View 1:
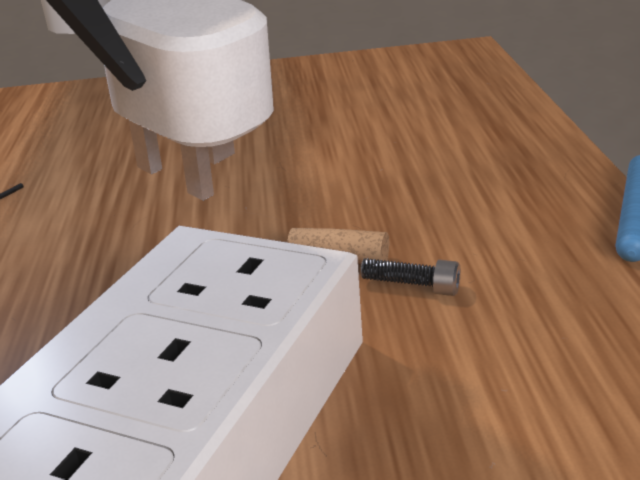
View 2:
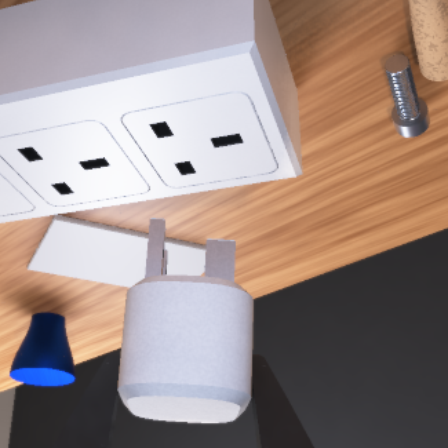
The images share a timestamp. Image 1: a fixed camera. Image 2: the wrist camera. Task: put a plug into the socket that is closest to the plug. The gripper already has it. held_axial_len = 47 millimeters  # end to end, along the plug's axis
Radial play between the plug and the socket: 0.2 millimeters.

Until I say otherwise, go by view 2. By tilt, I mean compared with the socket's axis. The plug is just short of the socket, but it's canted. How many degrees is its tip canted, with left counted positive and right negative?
-2°
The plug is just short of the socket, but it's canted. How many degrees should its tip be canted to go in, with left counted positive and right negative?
+2°
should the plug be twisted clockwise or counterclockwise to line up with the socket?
counterclockwise
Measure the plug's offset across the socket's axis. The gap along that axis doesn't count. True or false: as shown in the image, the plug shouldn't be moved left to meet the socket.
True
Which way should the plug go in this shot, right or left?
It should go right.
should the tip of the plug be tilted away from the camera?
yes
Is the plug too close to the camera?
Yes.
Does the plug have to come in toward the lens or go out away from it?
out
